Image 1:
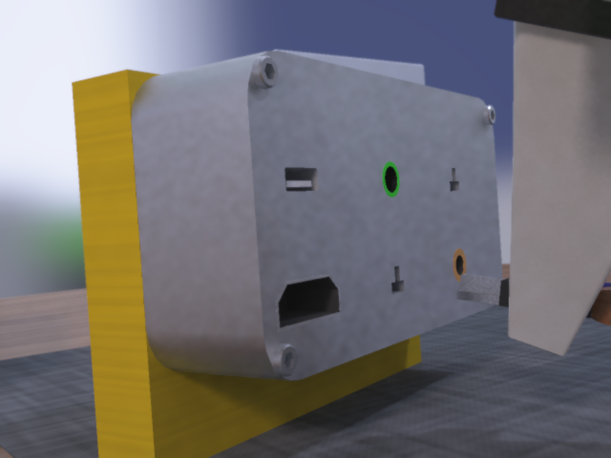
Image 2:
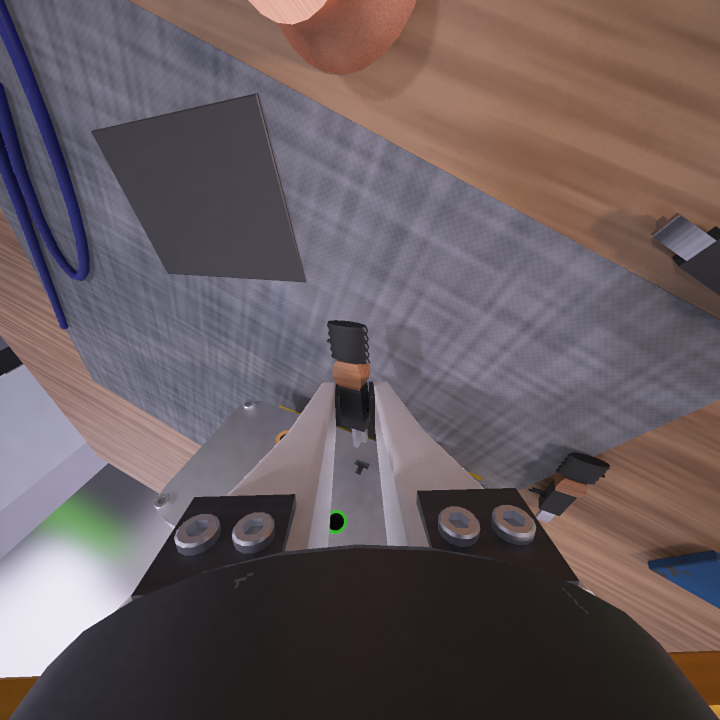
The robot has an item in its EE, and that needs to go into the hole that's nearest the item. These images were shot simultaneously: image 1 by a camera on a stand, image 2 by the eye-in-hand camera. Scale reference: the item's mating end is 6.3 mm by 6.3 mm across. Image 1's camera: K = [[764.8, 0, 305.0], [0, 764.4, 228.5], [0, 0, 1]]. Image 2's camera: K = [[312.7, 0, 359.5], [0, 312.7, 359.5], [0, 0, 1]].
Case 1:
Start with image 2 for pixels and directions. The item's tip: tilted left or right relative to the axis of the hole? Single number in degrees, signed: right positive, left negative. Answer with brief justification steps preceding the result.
Tip at (358, 442)
50 mm back along its center line: (348, 344)
If it were straight, that would be at (357, 359)
The difference has a component of 9.4 px left
At about 2.82 px/mm, that's 9.4 / 2.82 = 3.3 mm
Its back end leans asin(3.3 / 50) = 4° that way, so its tip points right
Final answer: +4

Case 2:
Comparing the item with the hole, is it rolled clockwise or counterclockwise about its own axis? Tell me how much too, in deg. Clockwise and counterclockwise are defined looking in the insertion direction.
clockwise, 3°

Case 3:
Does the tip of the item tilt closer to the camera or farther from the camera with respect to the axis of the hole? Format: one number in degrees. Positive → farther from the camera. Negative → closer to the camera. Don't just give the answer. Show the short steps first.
If it were straight, the item would be seen about 34° from end-on
It's seen about 44° from end-on
Its back end leans 44 - 34 = 10° farther from the camera, so its tip points closer to the camera
Final answer: -10

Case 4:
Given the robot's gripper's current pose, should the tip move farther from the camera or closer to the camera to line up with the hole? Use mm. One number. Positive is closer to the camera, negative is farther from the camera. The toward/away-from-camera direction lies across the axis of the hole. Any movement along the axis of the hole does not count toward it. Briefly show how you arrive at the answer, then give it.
Image 2: tip at (358, 442), hole at (360, 467)
Image 1: tip at (460, 286), hole at (397, 279)
Let g be the gap along the axis, d the offset away from image 2's camera, and s the offset to the right in image 2
s ≈ -0.6 mm
In image 2 it looks 10.5 mm out along the axis: 0.49 g + 0.87 d = 10.5
In image 1 it looks 16.0 mm out along the axis: 0.89 g + 0.23 d - 0.4 s = 16.0
Solving: g = 17.1 mm, d = 2.5 mm
Final answer: +2.5

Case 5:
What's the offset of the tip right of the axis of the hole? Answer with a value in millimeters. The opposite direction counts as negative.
-0.6
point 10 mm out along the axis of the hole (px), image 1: (432, 279)
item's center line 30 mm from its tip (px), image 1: (584, 301)
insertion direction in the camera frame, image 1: [-0.82, 0.04, 0.56]
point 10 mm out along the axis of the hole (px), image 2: (360, 456)
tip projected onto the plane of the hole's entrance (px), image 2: (359, 462)
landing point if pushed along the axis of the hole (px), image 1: (400, 286)

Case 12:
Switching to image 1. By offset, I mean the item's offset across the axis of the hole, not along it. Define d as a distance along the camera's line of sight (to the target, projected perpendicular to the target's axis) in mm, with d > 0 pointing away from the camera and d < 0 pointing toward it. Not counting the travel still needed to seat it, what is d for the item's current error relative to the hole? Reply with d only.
1.7

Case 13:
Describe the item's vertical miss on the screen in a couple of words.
Too far down

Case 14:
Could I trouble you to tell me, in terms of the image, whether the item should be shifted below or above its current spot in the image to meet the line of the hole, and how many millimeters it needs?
Above, 1.8 mm
